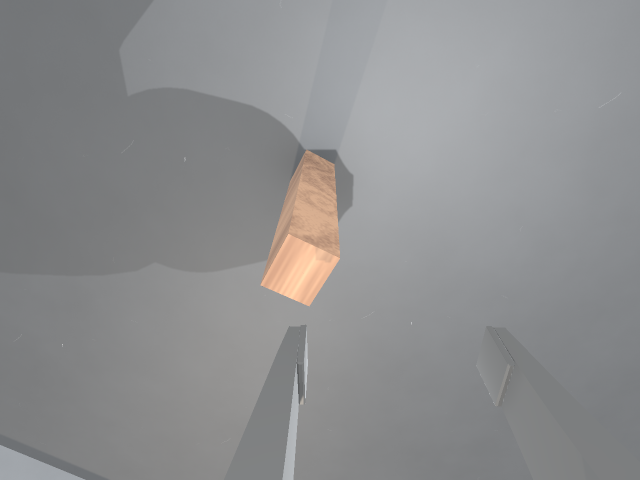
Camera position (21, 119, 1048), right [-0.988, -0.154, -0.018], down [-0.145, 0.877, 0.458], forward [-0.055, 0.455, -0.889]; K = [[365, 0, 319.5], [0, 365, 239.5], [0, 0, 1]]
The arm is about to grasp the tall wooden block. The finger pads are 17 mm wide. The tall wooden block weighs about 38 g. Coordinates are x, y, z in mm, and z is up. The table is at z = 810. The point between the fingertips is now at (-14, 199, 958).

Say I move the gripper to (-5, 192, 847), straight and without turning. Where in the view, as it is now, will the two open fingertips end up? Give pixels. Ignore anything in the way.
(303, 199) and (399, 199)

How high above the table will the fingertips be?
37 mm

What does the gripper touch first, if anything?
The tall wooden block

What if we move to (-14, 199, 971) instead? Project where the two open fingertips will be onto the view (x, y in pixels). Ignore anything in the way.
(305, 374) and (496, 376)

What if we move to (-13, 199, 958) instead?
(304, 343) and (477, 345)

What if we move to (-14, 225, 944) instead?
(300, 367) and (443, 369)

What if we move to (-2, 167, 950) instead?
(285, 243) and (471, 243)

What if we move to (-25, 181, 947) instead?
(350, 283) and (520, 284)

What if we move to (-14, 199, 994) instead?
(299, 453) and (538, 456)

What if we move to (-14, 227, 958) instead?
(296, 402) and (452, 404)

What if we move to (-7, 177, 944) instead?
(298, 261) and (469, 262)
